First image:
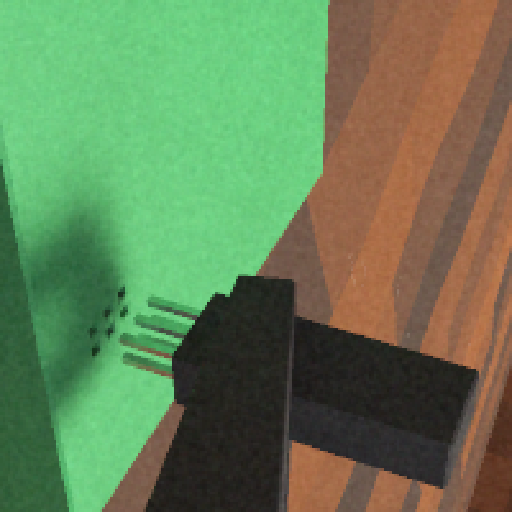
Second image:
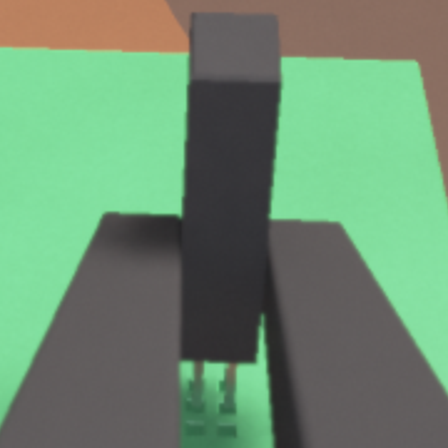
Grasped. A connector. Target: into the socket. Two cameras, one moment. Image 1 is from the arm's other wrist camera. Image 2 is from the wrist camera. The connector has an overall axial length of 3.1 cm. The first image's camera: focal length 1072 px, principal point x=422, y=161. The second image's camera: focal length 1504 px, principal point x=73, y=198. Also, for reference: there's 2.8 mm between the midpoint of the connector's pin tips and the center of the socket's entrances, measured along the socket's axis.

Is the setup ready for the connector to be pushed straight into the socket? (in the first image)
Yes. It's lined up and straight, so guide it straight in.
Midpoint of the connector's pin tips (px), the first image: x=137, y=328
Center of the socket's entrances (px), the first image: x=110, y=320
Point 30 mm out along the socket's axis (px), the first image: x=416, y=416
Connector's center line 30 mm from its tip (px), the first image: x=447, y=424
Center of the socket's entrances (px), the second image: x=211, y=406
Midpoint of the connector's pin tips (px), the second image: x=212, y=381
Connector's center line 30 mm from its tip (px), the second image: x=233, y=61
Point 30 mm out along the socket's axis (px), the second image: x=232, y=96
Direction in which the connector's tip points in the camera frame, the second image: [0.01, 0.80, 0.60]
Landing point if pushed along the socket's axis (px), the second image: x=211, y=405
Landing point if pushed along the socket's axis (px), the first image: x=110, y=320

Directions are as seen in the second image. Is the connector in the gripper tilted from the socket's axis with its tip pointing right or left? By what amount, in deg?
Right, 0.2°
